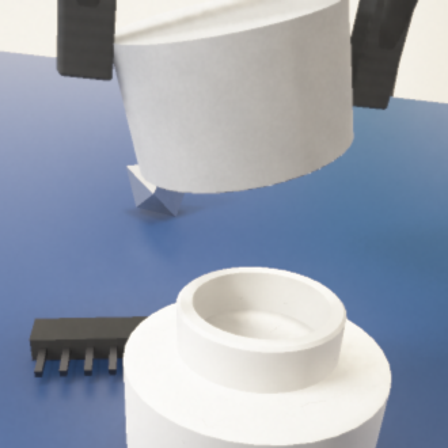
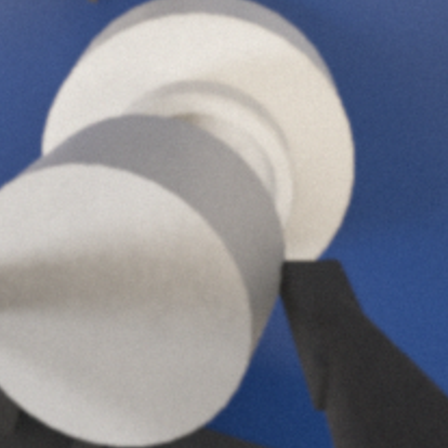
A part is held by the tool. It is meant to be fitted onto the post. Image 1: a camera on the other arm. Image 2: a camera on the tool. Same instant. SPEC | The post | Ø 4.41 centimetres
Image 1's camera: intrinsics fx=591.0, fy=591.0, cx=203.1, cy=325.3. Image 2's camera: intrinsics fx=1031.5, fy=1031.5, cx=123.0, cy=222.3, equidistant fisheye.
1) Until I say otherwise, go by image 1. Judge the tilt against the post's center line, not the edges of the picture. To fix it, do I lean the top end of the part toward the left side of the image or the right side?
Right side

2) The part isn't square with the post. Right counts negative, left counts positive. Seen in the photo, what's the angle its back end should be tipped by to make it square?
-11.6°

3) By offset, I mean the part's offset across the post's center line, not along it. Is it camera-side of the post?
No.

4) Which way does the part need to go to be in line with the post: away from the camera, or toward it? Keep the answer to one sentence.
It needs to go toward the camera.

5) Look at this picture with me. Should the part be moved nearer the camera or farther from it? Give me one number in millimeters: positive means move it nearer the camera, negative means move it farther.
+2 mm

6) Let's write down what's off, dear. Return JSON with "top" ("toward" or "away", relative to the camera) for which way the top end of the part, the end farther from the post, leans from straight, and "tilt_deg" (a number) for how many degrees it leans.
{"top": "toward", "tilt_deg": 5.1}

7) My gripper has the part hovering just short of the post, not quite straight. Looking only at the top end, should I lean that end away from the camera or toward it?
Away from the camera.

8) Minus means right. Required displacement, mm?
-7 mm

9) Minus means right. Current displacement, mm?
7 mm

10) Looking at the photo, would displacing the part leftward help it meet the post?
No
